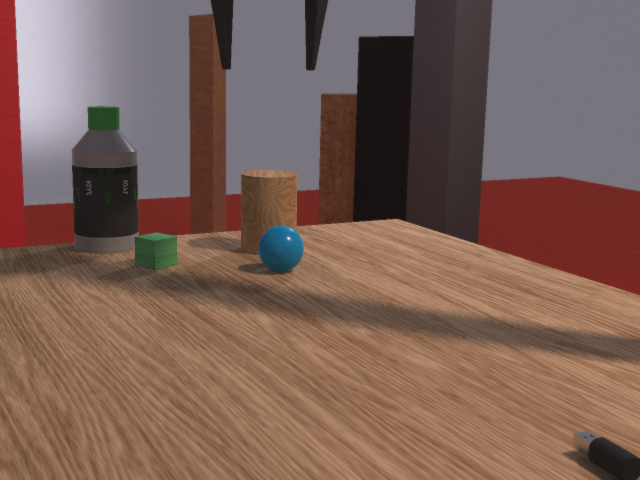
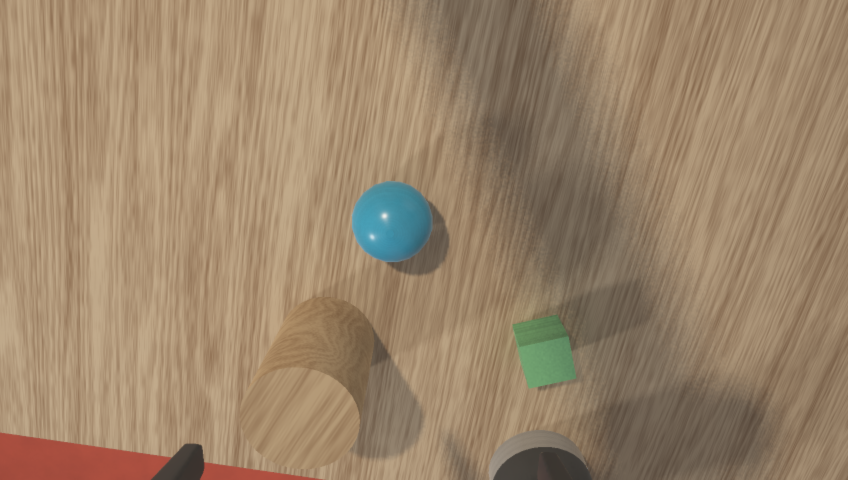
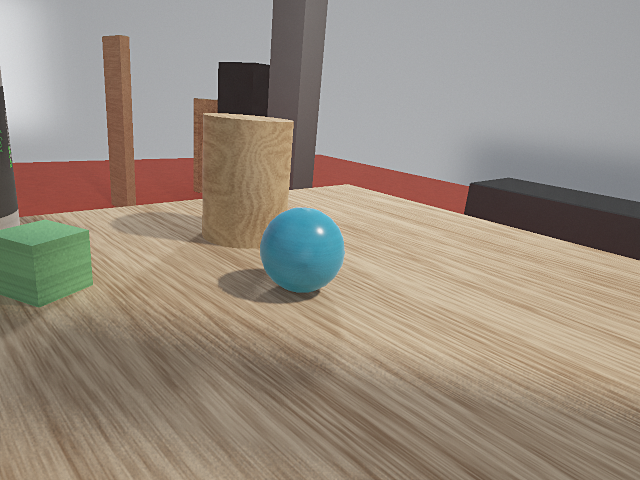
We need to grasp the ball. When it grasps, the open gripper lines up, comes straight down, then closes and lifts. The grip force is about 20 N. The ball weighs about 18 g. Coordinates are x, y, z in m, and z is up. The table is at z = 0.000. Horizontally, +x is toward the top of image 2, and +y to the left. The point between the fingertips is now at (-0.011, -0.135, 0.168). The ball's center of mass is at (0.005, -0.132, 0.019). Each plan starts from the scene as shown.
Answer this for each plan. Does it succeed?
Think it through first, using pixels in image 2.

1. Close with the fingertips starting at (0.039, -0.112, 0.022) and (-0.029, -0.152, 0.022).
Open fingertips: (346, 152) and (434, 288)
Their height above the table: 0.022 m
Way in: clear.
The fingers overlap it by 0.017 m from their tips.
Width at the pads: 0.037 m
Once gripped, the pads press on it about 10° from head-on.
Weight: about 18 g
Center of mass: (392, 221), 0.000 m horizontally from the middle of where it's gripped
The pads can hold that.
Answer: Yes

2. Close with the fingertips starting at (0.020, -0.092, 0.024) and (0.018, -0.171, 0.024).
Open fingertips: (305, 192) and (474, 197)
Their height above the table: 0.024 m
Way in: clear.
The fingers overlap it by 0.012 m from their tips.
They meet a corner or a slope.
That's too steep for friction to hold.
Answer: No

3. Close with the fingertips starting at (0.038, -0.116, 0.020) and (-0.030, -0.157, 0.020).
Open fingertips: (356, 153) and (442, 287)
Their height above the table: 0.020 m
Way in: clear.
The fingers overlap it by 0.019 m from their tips.
Width at the pads: 0.038 m
Once gripped, the pads press on it head-on.
Weight: about 18 g
Center of mass: (392, 221), 0.003 m horizontally from the middle of where it's gripped
The pads can hold that.
Answer: Yes

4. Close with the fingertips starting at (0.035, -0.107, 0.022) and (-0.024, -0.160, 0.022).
Open fingertips: (336, 160) and (449, 278)
Their height above the table: 0.022 m
Way in: clear.
The fingers overlap it by 0.016 m from their tips.
Width at the pads: 0.037 m
Once gripped, the pads press on it about 10° from head-on.
Weight: about 18 g
Center of mass: (392, 221), 0.002 m horizontally from the middle of where it's gripped
The pads can hold that.
Answer: Yes

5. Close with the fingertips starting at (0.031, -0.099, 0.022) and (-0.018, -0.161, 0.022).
Open fingertips: (320, 167) and (452, 267)
Their height above the table: 0.022 m
Way in: clear.
The fingers overlap it by 0.017 m from their tips.
Width at the pads: 0.037 m
Once gripped, the pads press on it about 10° from head-on.
Weight: about 18 g
Center of mass: (392, 221), 0.001 m horizontally from the middle of where it's gripped
The pads can hold that.
Answer: Yes

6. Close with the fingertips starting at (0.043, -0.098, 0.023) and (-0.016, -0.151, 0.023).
Open fingertips: (315, 142) and (431, 263)
Their height above the table: 0.023 m
Way in: clear.
The fingers overlap it by 0.016 m from their tips.
Width at the pads: 0.037 m
Once gripped, the pads press on it about 10° from head-on.
Weight: about 18 g
Center of mass: (392, 221), 0.001 m horizontally from the middle of where it's gripped
The pads can hold that.
Answer: Yes

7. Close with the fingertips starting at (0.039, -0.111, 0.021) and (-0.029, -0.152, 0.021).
Open fingertips: (345, 151) and (433, 286)
Their height above the table: 0.021 m
Way in: clear.
The fingers overlap it by 0.018 m from their tips.
Width at the pads: 0.038 m
Once gripped, the pads press on it about 10° from head-on.
Weight: about 18 g
Center of mass: (392, 221), 0.000 m horizontally from the middle of where it's gripped
The pads can hold that.
Answer: Yes
